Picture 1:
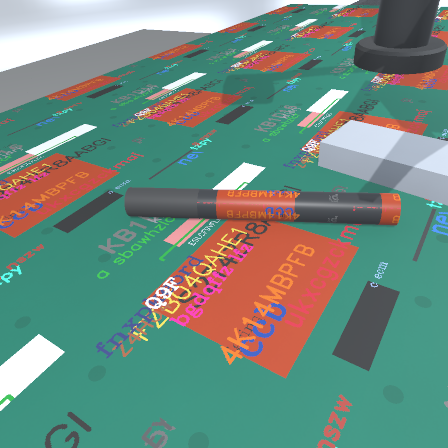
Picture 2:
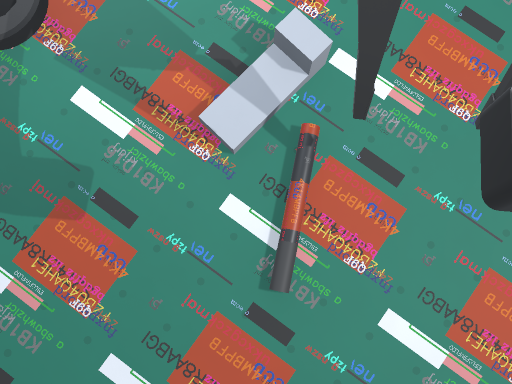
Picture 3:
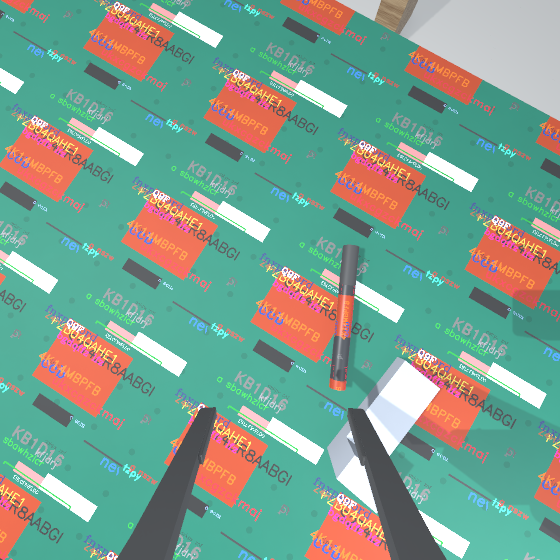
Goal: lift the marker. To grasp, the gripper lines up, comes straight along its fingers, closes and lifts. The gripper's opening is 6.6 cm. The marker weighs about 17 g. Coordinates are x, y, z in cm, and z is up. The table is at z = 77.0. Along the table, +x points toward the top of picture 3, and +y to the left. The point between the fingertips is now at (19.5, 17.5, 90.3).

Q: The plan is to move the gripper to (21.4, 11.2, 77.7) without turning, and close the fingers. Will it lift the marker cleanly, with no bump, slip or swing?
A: Yes
